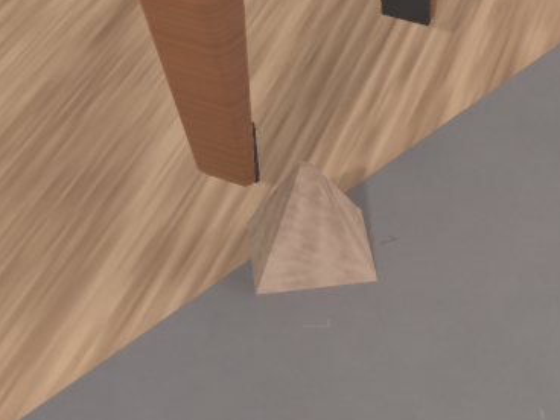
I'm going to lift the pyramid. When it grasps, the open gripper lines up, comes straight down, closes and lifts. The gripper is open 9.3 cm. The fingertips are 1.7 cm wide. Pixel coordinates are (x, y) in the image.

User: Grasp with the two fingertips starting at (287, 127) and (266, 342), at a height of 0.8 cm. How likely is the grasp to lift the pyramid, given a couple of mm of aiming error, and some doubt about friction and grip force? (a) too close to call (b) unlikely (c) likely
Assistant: a
